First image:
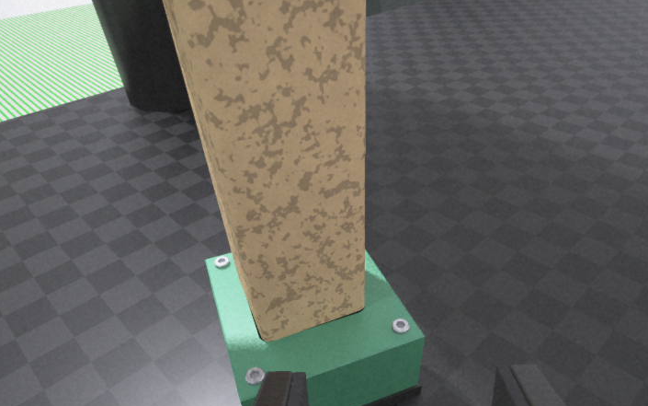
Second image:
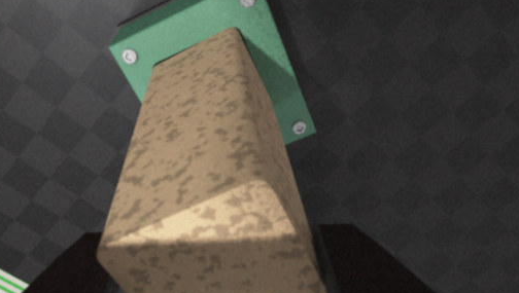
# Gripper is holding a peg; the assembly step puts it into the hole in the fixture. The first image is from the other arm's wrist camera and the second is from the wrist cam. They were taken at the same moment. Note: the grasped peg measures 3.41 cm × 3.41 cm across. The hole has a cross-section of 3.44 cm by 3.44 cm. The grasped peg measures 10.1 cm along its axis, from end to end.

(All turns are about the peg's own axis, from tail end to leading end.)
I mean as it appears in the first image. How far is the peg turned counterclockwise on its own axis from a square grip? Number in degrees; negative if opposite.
25
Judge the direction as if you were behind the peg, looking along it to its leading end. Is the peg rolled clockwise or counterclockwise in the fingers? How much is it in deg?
25° counterclockwise
